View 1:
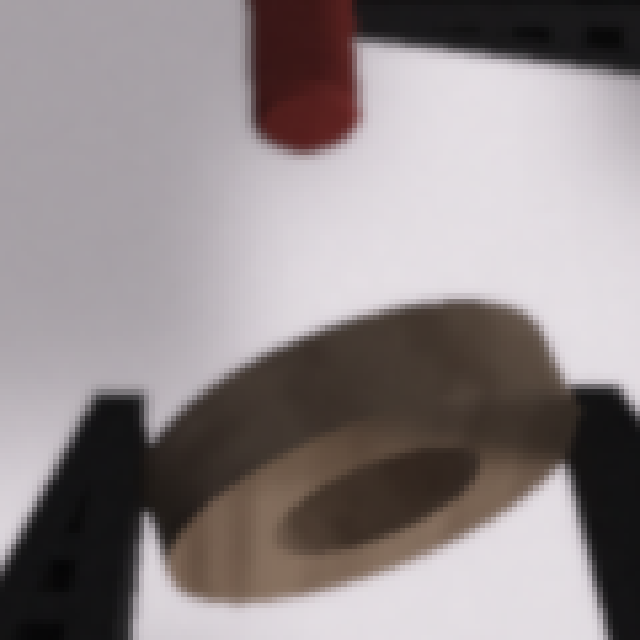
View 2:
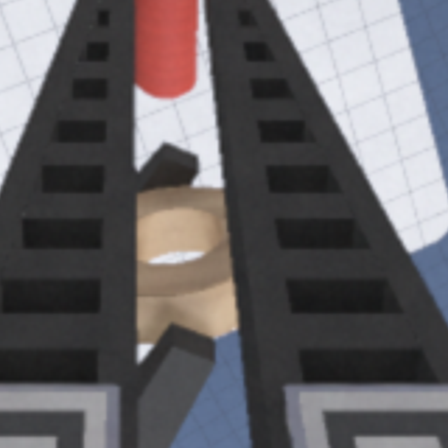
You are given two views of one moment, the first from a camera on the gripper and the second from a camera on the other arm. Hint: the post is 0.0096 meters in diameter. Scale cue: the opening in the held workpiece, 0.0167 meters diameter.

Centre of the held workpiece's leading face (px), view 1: (343, 414)
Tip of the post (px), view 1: (306, 125)
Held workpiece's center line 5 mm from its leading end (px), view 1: (366, 471)
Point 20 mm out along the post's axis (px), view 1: (318, 316)
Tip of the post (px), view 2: (165, 83)
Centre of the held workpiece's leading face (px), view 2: (172, 234)
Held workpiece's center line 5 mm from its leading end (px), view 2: (176, 264)
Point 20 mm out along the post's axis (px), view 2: (163, 186)
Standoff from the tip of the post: 28 mm
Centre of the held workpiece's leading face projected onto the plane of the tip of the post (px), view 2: (175, 89)
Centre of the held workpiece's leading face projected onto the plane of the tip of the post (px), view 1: (324, 136)

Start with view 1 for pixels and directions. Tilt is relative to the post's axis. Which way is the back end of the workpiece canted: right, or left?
It's canted right.

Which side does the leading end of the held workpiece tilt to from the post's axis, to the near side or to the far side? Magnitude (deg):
Near side, 9°

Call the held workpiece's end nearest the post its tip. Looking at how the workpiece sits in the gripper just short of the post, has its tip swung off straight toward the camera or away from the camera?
Its tip has swung 9° toward the camera.

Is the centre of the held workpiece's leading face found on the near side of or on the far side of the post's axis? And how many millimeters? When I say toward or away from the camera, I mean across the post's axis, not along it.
Far side, 2 mm

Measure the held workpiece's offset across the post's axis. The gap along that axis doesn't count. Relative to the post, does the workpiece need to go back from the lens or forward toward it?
Forward toward the lens, 2 mm.
